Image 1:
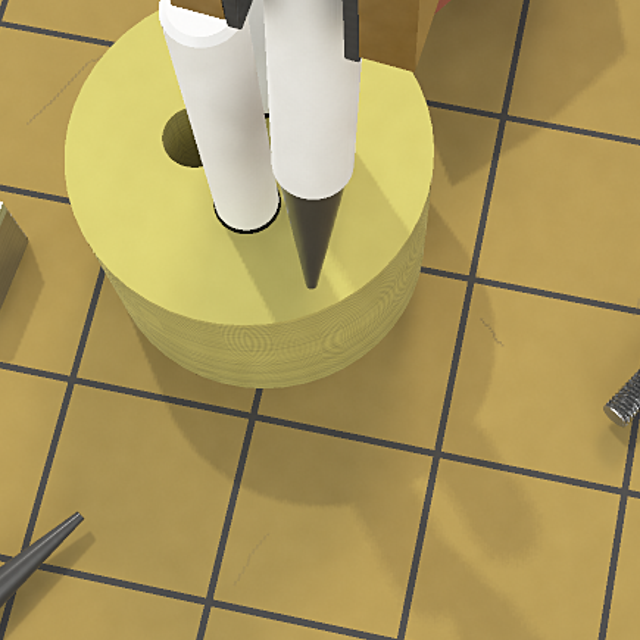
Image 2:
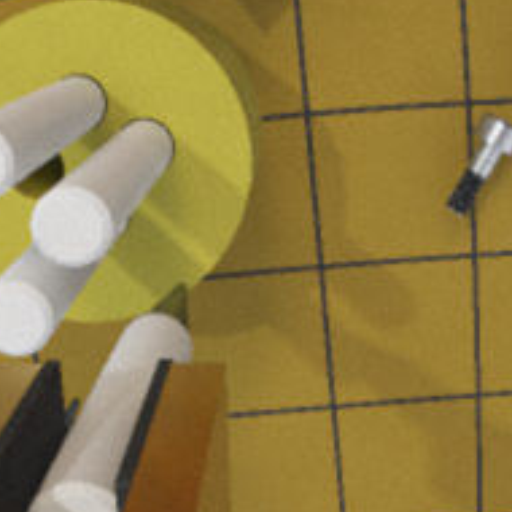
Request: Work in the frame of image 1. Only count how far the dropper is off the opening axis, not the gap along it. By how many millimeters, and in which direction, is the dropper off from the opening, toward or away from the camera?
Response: 34 mm toward the camera
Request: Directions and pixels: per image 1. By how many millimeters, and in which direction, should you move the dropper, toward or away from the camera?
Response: 34 mm away from the camera
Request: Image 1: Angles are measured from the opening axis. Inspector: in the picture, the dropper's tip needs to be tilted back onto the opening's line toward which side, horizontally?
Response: Right
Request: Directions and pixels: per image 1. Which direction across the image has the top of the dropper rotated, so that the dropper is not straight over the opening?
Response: Right
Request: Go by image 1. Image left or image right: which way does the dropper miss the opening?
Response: Image right
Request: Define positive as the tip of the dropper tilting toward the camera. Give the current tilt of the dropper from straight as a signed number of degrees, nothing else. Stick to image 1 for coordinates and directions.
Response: 3
